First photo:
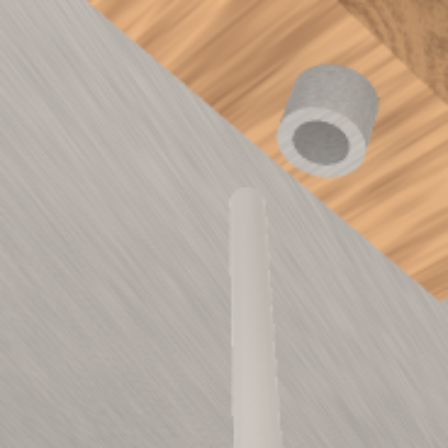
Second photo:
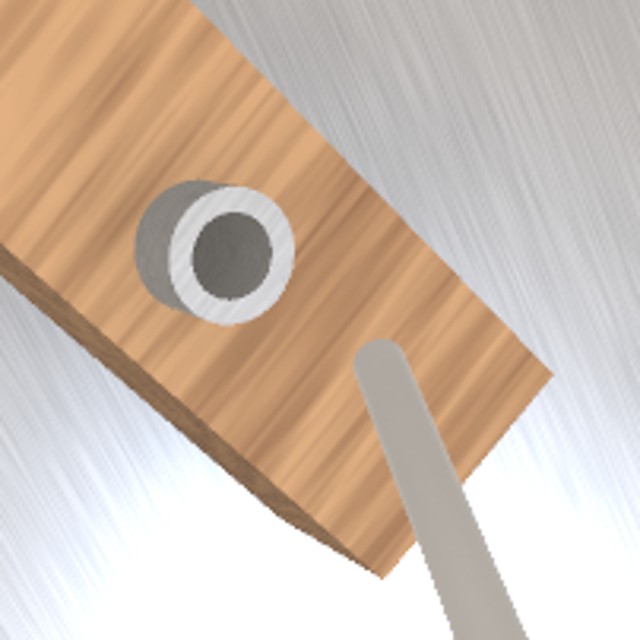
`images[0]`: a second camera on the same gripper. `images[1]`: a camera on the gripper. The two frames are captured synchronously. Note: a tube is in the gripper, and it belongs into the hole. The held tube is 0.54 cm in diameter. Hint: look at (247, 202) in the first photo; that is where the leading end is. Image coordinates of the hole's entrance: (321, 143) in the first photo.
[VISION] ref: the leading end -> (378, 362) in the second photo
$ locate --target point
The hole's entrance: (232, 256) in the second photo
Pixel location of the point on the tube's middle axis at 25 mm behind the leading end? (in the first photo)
(251, 295)
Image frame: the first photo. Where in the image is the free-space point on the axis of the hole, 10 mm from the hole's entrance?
(308, 182)
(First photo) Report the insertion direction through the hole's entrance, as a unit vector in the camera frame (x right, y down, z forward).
[0.23, -0.71, 0.67]
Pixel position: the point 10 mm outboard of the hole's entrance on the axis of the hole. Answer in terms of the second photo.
(266, 265)
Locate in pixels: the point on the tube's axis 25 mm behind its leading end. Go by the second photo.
(425, 477)
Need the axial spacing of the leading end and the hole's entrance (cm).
2.53
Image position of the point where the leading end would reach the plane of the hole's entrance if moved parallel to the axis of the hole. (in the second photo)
(280, 329)
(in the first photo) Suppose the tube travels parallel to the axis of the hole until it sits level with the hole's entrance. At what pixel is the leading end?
(285, 98)
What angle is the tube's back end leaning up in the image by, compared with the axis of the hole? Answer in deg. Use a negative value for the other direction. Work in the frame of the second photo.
-19
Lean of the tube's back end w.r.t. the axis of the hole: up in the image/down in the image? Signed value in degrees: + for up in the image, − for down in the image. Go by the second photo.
-19
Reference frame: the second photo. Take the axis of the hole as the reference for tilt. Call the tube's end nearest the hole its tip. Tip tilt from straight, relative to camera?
11° away from the camera.
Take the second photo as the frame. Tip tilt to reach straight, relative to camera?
11° toward the camera.
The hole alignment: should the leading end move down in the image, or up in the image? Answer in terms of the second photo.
Up
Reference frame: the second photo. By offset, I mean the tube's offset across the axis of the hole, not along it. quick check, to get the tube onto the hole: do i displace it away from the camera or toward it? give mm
toward the camera, 8.6 mm
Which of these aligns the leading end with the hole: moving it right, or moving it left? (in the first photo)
Right
